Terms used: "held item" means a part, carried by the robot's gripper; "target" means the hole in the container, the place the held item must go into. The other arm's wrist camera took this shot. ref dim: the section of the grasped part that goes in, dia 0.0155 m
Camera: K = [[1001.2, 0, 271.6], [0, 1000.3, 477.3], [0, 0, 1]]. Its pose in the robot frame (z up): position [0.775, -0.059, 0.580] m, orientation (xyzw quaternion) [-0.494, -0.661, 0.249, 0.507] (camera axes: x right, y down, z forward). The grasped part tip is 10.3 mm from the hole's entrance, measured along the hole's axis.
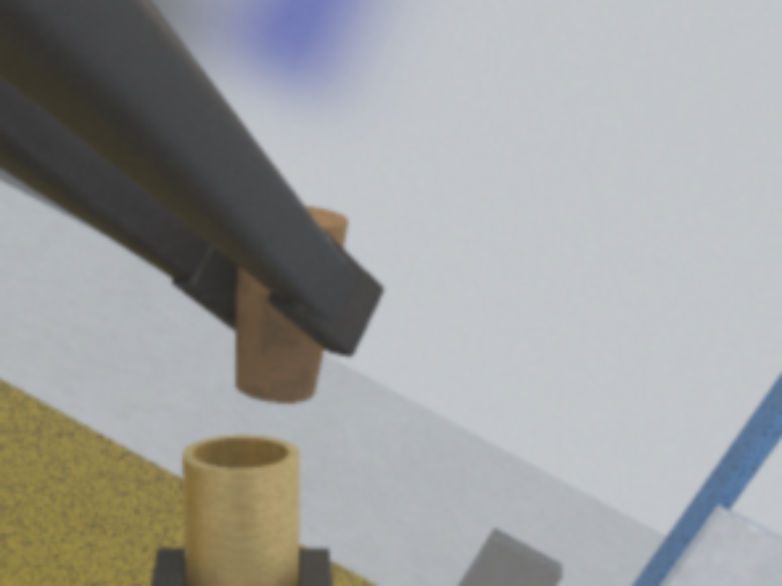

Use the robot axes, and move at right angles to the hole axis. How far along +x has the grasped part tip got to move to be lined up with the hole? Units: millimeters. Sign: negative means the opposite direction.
2.5

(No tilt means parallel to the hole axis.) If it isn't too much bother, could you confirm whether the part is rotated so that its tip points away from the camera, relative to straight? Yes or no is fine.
Yes

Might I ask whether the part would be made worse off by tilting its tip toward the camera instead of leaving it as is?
No

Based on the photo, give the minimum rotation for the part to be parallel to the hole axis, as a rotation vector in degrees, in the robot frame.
[6, -6, -2]

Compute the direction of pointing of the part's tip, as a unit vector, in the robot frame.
[-0.04, 0.32, -0.94]

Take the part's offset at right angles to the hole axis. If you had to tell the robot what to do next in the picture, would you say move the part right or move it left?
I'd say move it left.

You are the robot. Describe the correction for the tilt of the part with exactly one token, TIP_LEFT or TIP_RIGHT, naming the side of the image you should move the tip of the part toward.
TIP_RIGHT

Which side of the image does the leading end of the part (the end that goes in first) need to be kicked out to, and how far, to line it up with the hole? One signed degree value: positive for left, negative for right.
-6°

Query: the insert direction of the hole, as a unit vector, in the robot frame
[0.06, 0.42, -0.90]

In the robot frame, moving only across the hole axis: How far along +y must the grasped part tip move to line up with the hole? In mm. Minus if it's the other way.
-5.2

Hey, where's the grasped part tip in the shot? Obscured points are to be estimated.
(275, 388)

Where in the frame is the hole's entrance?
(241, 452)

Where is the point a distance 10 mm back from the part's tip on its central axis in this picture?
(281, 330)

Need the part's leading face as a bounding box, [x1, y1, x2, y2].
[235, 373, 314, 403]
